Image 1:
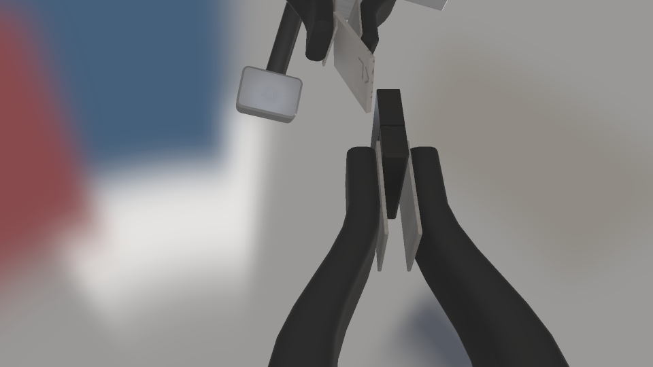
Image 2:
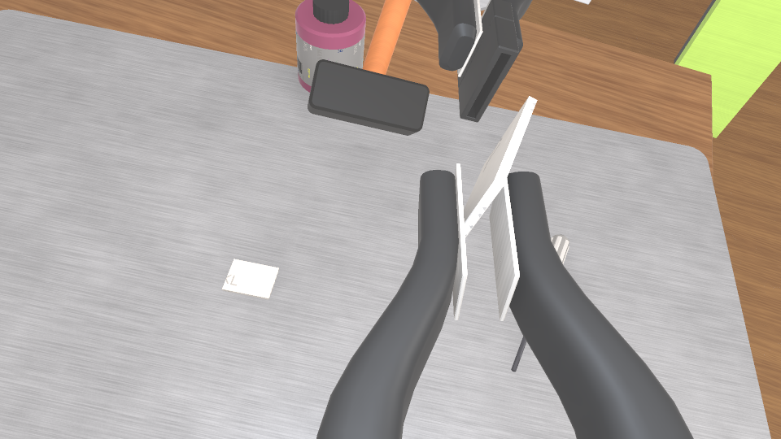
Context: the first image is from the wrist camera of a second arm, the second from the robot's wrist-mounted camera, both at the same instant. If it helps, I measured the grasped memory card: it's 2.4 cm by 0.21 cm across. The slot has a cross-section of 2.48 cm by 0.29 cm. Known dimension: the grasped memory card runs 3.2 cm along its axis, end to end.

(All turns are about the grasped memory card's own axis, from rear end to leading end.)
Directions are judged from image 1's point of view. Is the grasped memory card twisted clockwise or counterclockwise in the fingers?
Counterclockwise
